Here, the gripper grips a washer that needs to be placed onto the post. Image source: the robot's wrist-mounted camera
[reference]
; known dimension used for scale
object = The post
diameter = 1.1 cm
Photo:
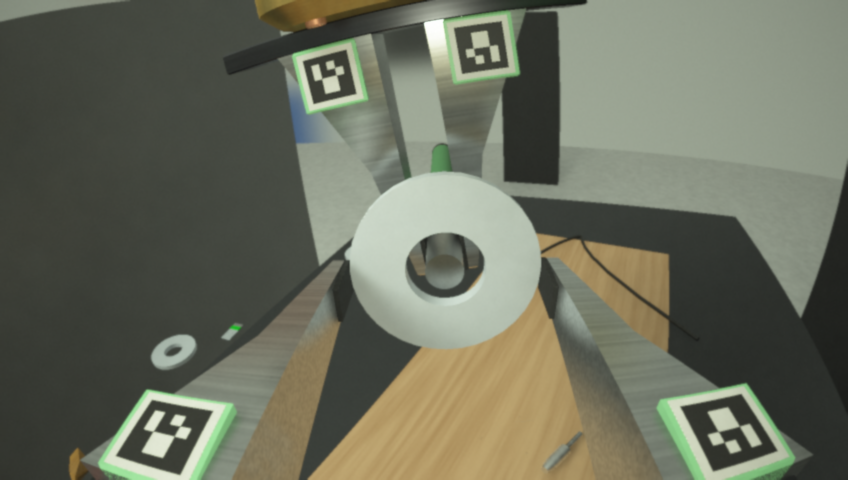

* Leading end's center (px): (445, 263)
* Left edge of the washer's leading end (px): (353, 265)
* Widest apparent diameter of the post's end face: 39 px
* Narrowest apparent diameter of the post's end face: 34 px
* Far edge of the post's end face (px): (444, 288)
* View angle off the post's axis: 28.1°
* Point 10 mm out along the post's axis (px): (444, 290)
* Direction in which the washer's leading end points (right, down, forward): [0.03, -0.36, 0.93]
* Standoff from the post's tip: 3.0 mm
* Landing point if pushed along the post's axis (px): (445, 258)

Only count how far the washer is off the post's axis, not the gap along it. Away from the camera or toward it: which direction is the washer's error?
Toward the camera.

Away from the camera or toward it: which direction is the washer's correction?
Away from the camera.
